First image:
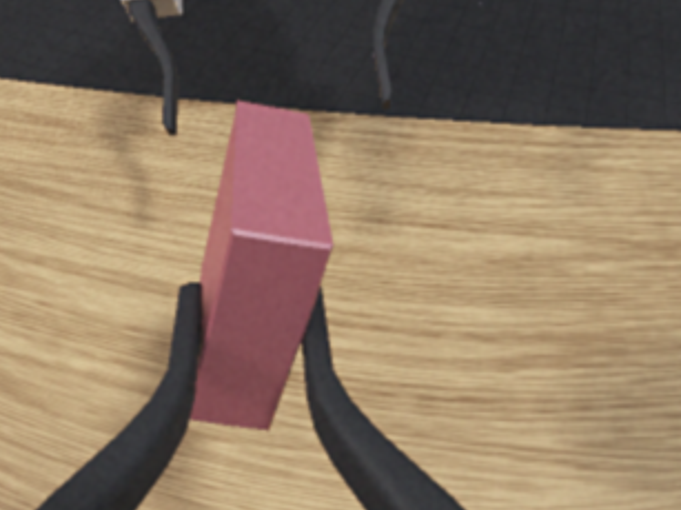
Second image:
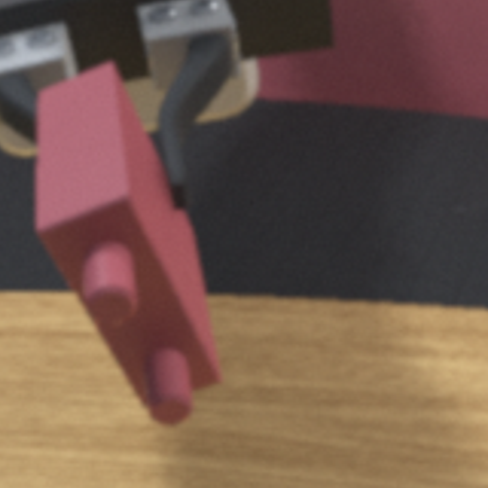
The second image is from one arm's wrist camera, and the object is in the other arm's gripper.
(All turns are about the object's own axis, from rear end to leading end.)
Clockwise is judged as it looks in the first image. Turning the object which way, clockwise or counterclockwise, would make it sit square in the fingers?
Counterclockwise
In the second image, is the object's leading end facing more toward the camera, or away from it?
Toward
